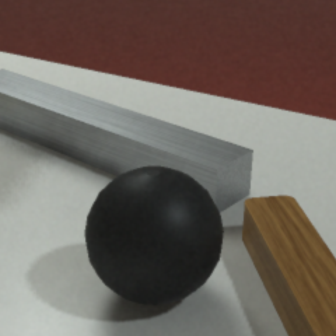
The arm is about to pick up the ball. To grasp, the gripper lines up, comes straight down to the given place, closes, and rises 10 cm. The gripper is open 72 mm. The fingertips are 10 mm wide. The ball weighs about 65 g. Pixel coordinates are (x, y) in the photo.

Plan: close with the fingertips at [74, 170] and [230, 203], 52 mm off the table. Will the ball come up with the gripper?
No.
